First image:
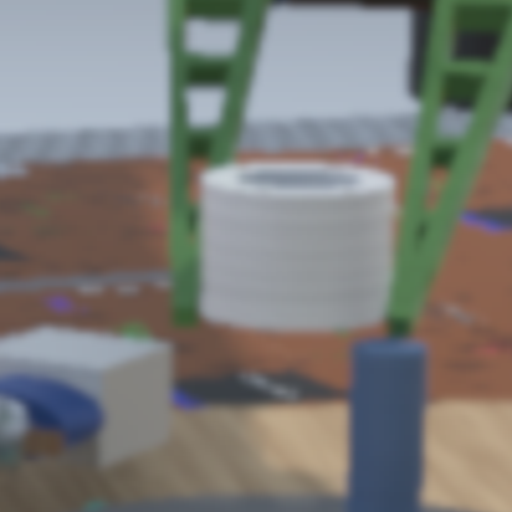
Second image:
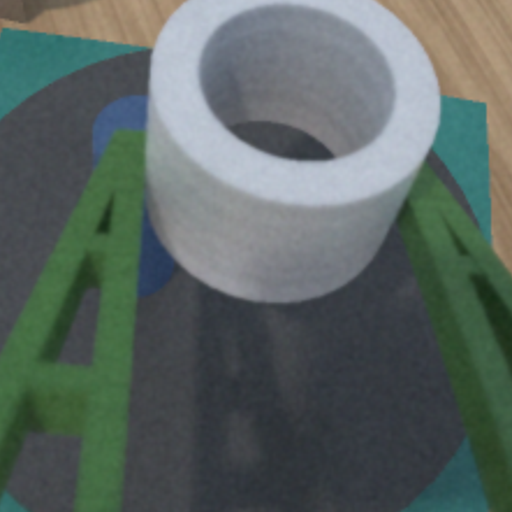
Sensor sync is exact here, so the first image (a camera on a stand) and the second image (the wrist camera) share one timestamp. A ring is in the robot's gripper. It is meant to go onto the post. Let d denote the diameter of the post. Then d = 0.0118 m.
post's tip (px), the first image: (389, 346)
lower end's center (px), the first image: (295, 313)
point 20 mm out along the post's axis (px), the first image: (393, 215)
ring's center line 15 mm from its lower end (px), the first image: (297, 216)
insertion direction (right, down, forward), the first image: [-0.03, 0.98, 0.19]
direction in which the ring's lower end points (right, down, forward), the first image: [-0.02, 0.98, 0.19]
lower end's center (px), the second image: (268, 189)
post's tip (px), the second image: (139, 132)
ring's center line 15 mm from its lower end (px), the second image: (289, 113)
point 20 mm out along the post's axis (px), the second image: (142, 24)
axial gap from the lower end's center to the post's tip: 2.6 mm
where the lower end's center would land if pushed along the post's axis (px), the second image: (265, 201)
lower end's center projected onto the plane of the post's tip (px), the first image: (294, 329)

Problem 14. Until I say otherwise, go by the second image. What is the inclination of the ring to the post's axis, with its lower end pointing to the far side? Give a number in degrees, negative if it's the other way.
0

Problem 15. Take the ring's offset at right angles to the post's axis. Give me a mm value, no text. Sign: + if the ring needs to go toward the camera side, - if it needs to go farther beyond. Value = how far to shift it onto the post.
-7.4

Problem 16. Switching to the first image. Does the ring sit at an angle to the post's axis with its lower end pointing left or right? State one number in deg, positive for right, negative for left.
0

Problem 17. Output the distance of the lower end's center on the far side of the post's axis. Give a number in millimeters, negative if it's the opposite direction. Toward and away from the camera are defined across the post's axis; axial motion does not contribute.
10.4
